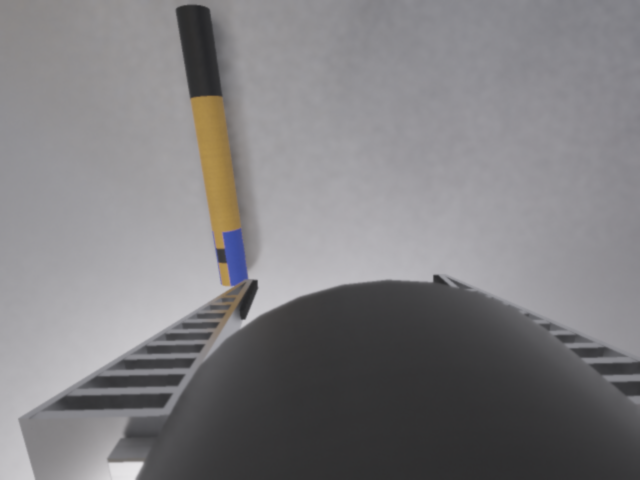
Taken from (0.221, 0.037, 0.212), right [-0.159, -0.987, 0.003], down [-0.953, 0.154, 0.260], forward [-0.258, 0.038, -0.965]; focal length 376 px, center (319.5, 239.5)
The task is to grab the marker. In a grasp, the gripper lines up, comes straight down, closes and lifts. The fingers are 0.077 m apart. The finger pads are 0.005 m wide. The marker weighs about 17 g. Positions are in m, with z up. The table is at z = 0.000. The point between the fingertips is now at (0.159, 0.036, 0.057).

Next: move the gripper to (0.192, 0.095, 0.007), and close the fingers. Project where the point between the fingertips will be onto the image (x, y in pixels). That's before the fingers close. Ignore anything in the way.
(223, 209)

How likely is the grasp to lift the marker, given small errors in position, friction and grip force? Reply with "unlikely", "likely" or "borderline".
likely
